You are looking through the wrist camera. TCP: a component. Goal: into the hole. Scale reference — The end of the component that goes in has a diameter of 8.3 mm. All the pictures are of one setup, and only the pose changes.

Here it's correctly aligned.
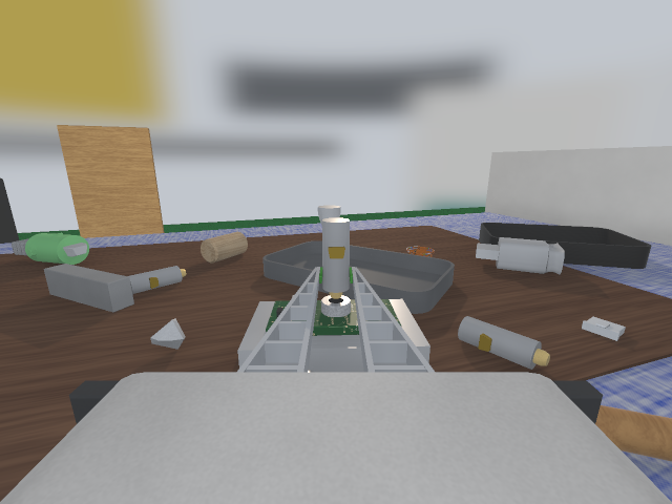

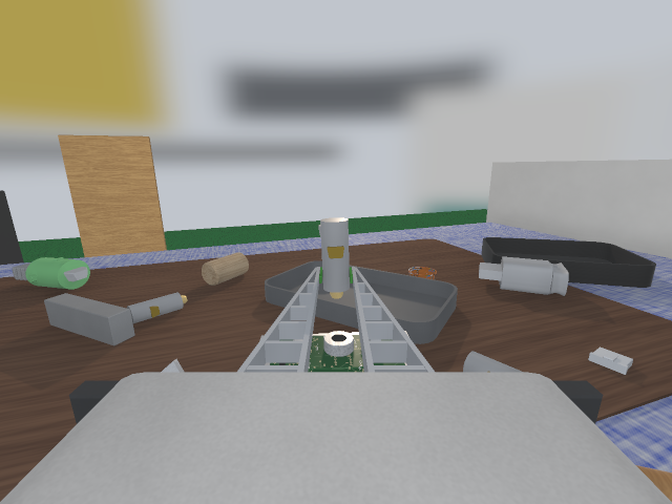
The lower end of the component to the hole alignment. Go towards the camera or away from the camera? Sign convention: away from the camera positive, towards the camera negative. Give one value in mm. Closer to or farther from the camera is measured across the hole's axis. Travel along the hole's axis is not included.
-8
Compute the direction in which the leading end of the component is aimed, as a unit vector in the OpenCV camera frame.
[0.03, 0.97, 0.25]
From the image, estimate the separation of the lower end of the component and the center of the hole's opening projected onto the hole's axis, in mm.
23 mm

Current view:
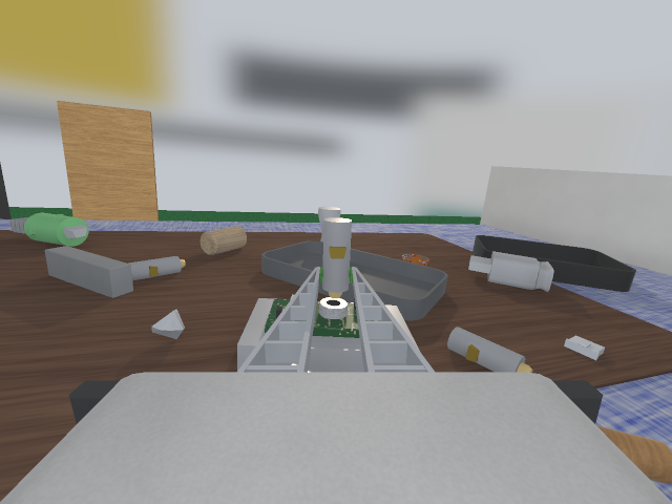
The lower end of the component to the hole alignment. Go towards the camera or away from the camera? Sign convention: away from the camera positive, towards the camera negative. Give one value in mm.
6
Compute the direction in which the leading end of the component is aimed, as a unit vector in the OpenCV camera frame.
[-0.03, 0.96, 0.26]
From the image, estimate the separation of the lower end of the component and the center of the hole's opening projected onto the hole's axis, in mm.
7 mm

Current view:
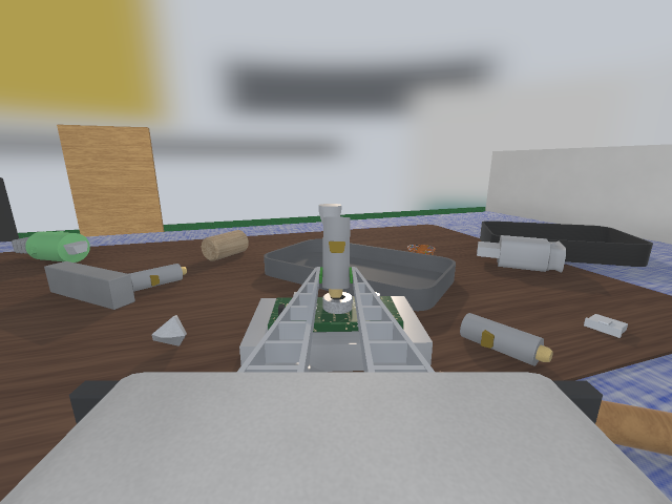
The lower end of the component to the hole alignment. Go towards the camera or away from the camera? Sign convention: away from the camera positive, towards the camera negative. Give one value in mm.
3
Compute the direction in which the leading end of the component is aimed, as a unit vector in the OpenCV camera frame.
[-0.02, 1.00, 0.05]
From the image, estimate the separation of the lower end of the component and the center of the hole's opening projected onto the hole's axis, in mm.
1 mm
